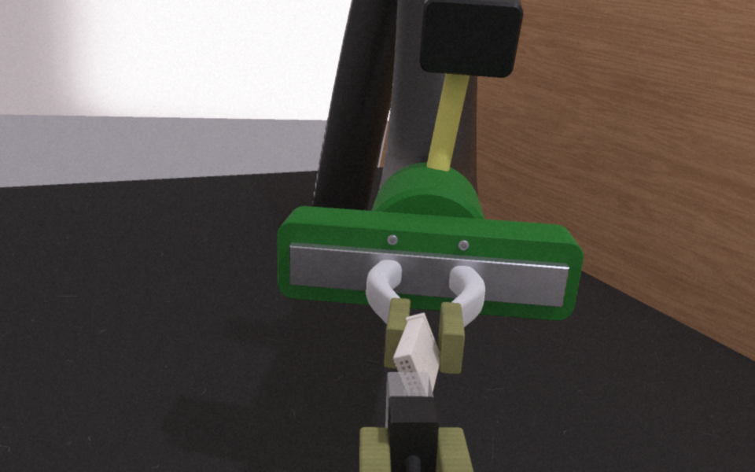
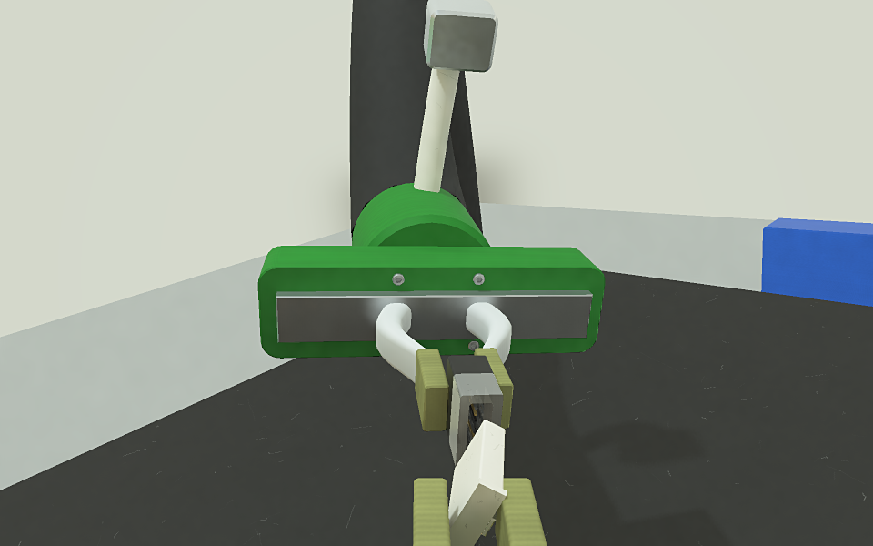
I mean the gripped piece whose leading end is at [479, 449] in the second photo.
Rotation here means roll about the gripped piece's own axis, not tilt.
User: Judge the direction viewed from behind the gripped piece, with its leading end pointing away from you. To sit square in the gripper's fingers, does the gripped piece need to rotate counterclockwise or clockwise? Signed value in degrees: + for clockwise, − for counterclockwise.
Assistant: -24
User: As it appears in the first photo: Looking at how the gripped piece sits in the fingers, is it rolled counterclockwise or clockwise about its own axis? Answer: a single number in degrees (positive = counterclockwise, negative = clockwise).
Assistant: +24
